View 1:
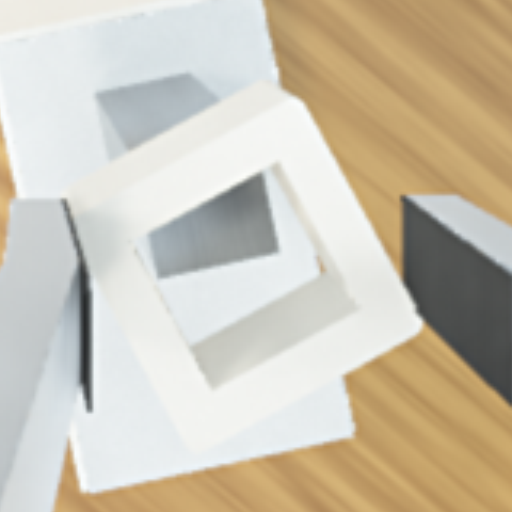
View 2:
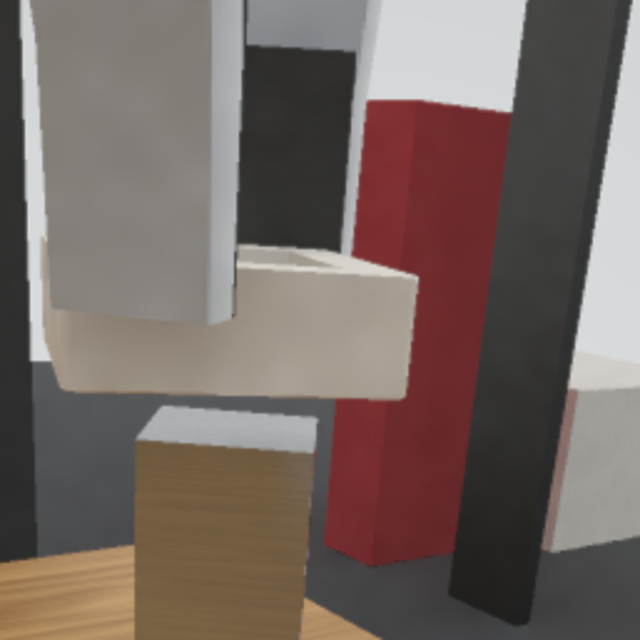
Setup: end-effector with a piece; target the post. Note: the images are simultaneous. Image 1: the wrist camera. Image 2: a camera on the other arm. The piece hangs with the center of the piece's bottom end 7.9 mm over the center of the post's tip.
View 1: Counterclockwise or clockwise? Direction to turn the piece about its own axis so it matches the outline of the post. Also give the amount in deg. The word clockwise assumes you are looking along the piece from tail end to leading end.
Clockwise, 17 degrees
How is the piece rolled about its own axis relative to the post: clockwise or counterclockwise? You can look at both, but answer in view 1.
Counterclockwise
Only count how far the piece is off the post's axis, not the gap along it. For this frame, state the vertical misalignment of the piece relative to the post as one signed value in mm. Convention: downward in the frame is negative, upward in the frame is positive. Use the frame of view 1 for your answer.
-3.3 mm
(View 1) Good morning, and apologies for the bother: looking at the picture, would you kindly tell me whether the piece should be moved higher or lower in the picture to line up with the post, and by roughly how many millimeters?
Higher, by 3.3 mm
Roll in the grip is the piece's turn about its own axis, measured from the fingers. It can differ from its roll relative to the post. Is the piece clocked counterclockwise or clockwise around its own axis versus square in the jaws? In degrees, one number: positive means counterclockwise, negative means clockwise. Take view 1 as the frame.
28
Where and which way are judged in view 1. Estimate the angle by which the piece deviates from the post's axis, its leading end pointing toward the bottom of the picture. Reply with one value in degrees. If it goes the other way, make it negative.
0
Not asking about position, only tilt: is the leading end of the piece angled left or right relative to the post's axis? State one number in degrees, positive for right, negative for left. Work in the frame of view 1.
0
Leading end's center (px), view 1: (220, 240)
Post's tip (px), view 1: (205, 204)
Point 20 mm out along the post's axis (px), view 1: (238, 249)
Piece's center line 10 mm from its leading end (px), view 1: (237, 264)
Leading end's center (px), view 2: (210, 366)
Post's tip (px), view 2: (232, 427)
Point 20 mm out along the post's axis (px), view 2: (239, 272)
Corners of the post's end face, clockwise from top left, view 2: (162, 405), (317, 417), (314, 453), (135, 439)
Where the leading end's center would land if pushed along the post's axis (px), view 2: (208, 425)
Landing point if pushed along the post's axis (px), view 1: (208, 223)
